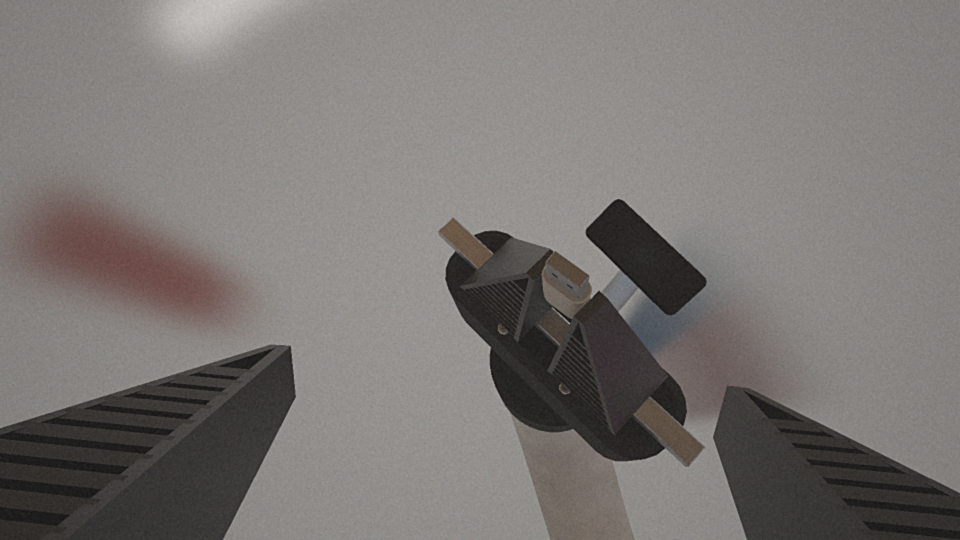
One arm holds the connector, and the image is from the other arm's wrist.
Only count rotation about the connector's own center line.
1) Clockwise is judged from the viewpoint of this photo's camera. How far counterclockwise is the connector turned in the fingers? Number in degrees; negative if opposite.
5
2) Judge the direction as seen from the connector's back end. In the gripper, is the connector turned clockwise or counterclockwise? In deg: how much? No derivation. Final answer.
Clockwise, 5°
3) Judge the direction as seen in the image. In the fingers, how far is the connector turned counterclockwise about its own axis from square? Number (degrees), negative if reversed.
5
